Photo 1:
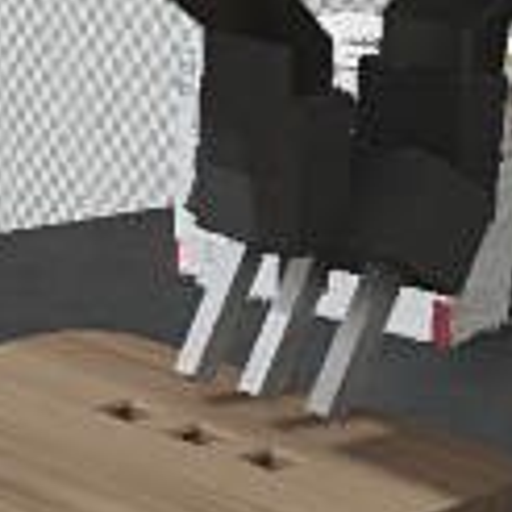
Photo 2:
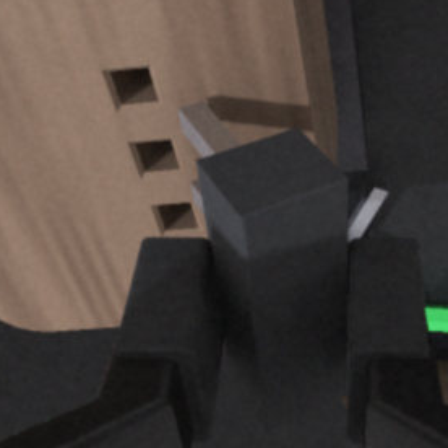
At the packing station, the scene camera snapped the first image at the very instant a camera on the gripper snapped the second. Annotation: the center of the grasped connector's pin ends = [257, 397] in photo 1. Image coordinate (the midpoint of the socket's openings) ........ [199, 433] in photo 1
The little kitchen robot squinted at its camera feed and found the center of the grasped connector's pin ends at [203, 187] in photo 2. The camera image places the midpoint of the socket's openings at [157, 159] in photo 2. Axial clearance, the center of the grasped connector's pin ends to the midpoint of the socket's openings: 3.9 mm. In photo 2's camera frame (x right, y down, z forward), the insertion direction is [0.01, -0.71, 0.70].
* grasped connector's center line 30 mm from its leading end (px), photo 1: [352, 164]
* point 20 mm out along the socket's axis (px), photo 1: [206, 268]
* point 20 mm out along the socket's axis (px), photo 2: [132, 254]
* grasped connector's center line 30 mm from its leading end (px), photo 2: [300, 314]
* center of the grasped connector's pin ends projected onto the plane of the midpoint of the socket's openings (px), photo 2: [206, 170]
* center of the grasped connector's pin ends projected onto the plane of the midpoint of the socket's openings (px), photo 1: [255, 427]
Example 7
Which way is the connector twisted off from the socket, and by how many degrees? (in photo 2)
Clockwise, 6.2°
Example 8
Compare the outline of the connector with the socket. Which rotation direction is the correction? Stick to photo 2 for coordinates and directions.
Counterclockwise
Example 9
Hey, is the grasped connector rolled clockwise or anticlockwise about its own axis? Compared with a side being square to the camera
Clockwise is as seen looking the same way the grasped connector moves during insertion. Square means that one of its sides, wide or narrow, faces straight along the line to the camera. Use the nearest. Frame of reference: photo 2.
clockwise
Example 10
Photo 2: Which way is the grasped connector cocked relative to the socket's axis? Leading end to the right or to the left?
left
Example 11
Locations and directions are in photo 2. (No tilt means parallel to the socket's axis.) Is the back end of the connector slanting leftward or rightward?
It slants rightward.
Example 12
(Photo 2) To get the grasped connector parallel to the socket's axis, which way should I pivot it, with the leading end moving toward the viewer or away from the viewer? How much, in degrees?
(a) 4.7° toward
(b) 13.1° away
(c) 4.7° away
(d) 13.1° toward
d
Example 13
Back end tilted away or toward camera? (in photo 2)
toward
